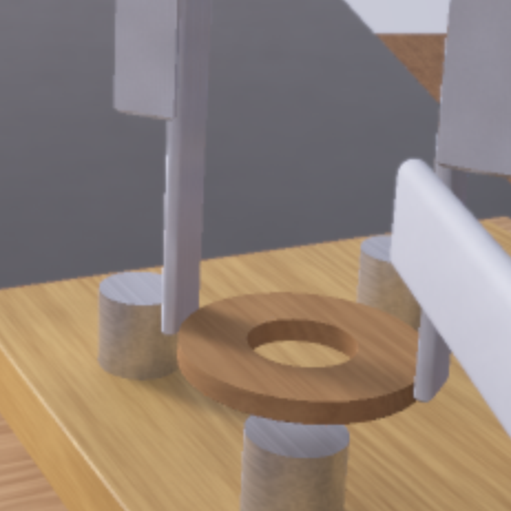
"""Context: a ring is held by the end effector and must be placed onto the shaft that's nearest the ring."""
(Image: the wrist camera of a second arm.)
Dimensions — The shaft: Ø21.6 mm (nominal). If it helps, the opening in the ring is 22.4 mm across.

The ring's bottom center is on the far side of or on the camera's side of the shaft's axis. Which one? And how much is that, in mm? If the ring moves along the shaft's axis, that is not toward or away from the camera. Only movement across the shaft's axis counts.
Far side, 0.2 mm
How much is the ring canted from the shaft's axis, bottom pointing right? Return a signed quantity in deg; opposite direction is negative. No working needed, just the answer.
0.0
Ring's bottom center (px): (300, 364)
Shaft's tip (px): (296, 431)
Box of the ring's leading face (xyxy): [177, 313, 428, 425]
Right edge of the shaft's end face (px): (349, 437)
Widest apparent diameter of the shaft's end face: 106 px
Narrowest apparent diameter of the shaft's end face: 50 px
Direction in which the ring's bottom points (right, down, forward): [0.01, 0.95, 0.30]
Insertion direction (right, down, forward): [0.01, 0.95, 0.30]
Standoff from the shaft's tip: 15.2 mm
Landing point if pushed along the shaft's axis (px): (296, 430)
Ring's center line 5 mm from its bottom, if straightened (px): (302, 342)
